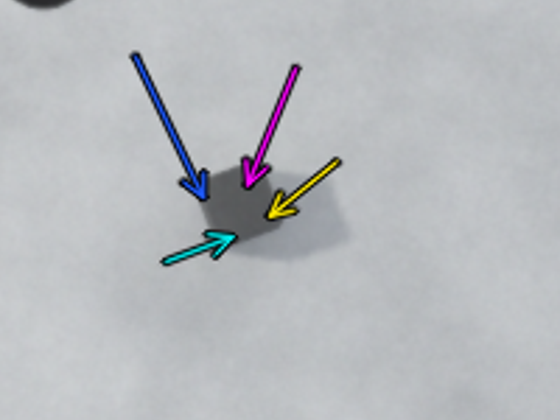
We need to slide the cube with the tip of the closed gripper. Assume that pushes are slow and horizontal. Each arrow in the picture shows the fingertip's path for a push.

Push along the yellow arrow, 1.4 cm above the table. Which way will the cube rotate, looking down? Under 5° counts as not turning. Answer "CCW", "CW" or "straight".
CW
